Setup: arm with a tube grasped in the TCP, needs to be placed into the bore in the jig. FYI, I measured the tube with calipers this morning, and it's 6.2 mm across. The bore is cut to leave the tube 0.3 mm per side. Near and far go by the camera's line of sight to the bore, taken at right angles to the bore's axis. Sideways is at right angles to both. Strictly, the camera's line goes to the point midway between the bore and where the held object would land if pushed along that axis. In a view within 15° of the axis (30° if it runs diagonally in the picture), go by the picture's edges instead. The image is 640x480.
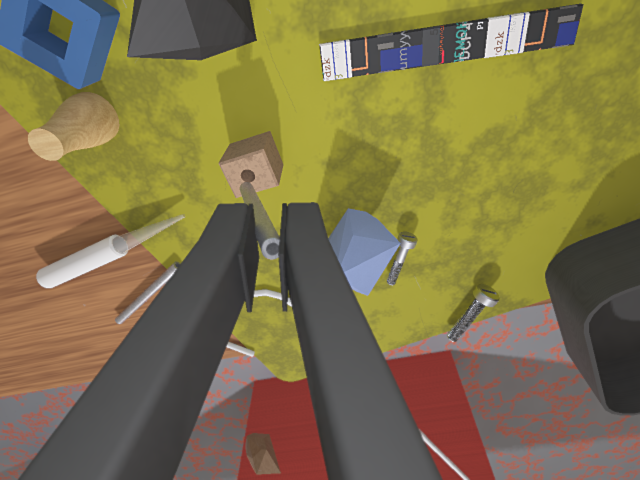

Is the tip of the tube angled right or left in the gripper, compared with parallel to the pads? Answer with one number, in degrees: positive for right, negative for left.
-13.8
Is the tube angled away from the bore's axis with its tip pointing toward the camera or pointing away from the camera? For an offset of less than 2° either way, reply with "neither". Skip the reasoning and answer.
away
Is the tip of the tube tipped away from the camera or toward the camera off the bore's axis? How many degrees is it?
away, 19.6°
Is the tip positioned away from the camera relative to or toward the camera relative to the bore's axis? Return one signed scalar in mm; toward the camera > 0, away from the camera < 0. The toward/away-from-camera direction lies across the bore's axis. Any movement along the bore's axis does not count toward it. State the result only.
-1.5
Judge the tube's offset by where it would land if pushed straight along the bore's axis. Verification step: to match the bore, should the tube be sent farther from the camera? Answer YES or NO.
NO
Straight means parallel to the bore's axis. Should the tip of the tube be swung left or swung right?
It should be swung right.
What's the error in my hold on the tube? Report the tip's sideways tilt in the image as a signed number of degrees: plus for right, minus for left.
-9.1°
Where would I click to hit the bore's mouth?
(247, 176)
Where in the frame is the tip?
(246, 188)
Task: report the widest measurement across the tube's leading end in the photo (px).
14 px
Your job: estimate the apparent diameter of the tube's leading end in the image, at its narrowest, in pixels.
13 px
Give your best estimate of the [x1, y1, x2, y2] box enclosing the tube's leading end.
[239, 181, 253, 195]
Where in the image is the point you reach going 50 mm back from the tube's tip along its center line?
(260, 221)
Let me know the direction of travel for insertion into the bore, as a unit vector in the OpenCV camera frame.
[0.02, -0.56, 0.82]
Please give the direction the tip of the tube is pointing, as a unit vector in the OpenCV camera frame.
[-0.26, -0.33, 0.91]
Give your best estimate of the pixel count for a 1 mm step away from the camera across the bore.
1.9
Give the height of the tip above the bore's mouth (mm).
9.0 mm
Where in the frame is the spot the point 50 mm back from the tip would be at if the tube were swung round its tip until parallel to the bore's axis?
(221, 256)
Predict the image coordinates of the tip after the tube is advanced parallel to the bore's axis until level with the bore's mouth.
(249, 179)
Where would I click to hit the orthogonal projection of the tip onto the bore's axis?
(244, 184)
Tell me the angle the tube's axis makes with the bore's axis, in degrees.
21.6°
